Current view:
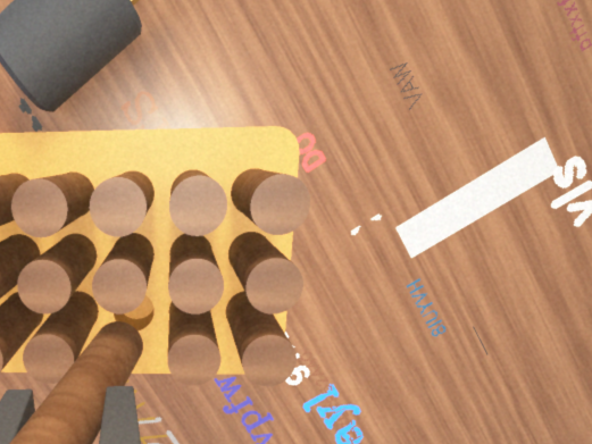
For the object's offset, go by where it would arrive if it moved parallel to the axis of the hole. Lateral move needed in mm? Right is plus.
1.3 mm

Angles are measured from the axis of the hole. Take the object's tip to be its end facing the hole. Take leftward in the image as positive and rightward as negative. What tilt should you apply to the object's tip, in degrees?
8°

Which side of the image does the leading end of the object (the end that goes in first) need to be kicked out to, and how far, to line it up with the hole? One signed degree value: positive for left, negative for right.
8°

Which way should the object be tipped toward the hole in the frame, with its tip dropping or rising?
dropping

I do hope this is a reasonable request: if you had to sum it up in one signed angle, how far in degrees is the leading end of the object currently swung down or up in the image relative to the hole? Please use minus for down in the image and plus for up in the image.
+3°
